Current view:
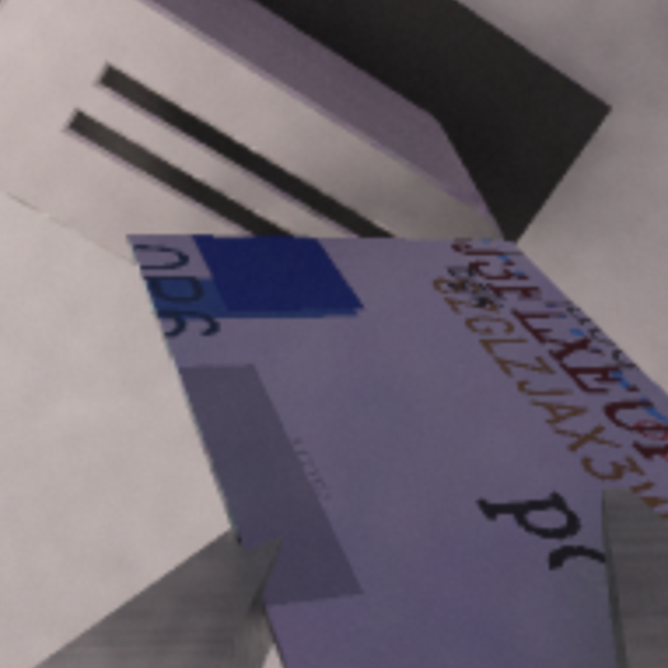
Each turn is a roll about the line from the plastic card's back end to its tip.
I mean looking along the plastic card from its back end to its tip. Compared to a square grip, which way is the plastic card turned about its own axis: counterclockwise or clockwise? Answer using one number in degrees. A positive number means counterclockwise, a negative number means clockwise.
-14
